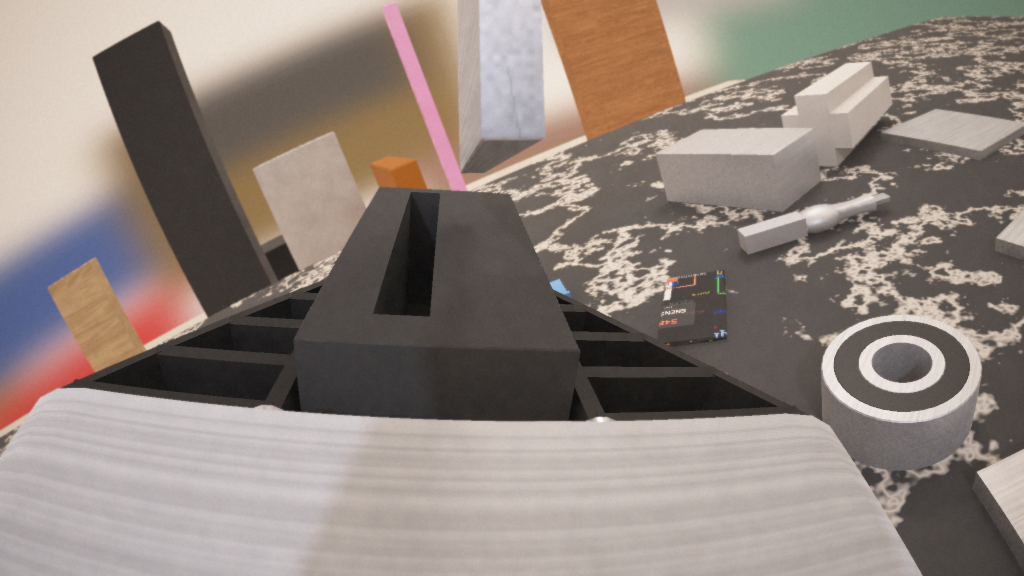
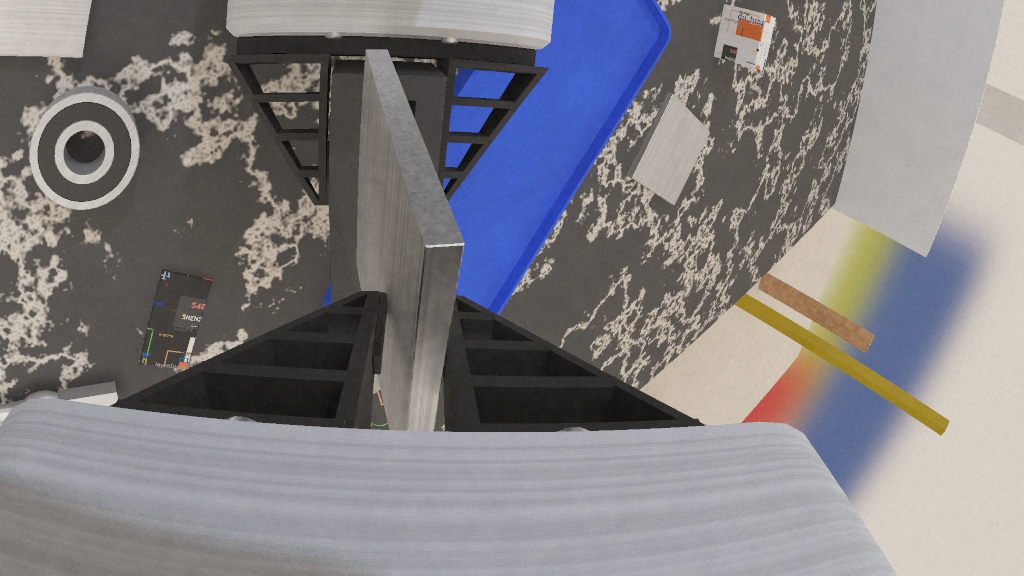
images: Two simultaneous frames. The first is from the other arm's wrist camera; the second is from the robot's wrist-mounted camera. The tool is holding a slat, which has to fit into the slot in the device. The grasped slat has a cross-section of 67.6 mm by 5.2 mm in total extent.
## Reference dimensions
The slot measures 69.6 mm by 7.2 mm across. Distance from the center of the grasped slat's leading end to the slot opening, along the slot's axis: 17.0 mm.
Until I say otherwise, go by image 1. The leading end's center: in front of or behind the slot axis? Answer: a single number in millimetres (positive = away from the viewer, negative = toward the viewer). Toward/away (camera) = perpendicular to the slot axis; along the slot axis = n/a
-19.1
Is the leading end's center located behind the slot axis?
No
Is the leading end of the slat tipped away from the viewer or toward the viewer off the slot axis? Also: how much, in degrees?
13 deg toward
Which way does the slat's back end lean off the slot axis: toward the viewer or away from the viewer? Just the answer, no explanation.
Away
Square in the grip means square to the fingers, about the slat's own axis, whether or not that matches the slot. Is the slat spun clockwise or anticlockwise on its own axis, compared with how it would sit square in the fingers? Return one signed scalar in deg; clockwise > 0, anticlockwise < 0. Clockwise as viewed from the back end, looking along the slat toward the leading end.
2
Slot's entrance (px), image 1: (417, 233)
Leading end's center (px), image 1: (484, 163)
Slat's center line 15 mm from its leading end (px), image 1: (482, 62)
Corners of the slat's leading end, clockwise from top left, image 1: (481, 140), (545, 139), (485, 172), (460, 173)
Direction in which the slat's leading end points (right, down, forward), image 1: [0.02, 0.98, 0.17]
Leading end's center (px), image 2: (368, 168)
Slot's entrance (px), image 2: (397, 209)
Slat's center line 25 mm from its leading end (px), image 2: (380, 223)
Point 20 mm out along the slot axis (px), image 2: (402, 236)
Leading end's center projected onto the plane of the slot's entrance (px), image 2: (366, 150)
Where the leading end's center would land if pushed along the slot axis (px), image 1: (475, 273)
